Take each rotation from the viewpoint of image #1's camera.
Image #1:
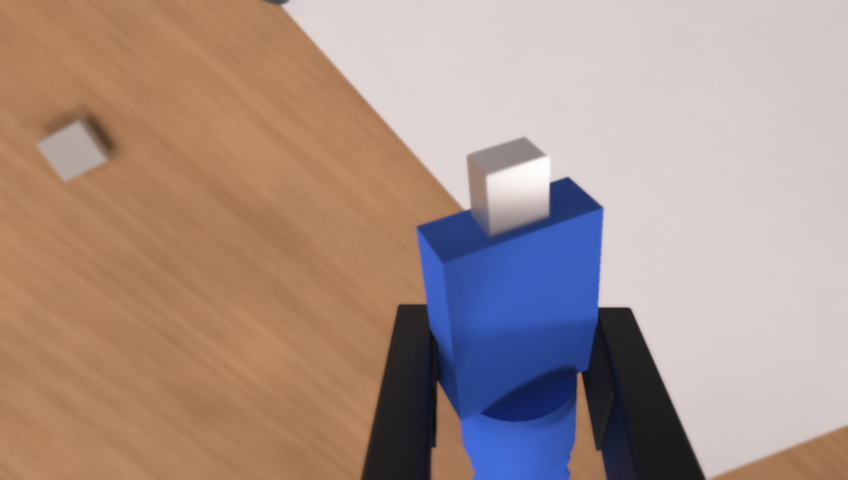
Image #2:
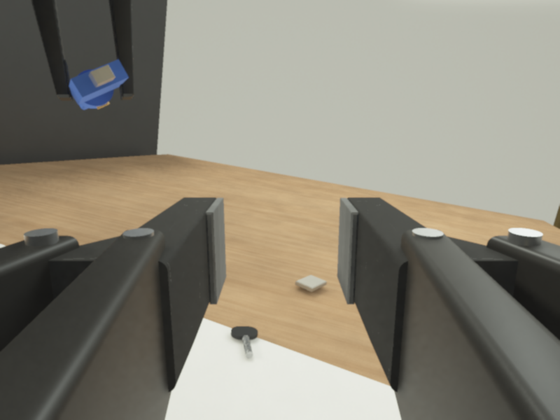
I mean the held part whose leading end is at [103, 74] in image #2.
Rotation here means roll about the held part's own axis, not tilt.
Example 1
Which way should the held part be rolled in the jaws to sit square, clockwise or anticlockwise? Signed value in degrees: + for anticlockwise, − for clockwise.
-23.5
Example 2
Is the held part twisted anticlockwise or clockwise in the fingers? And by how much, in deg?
23.5 degrees anticlockwise
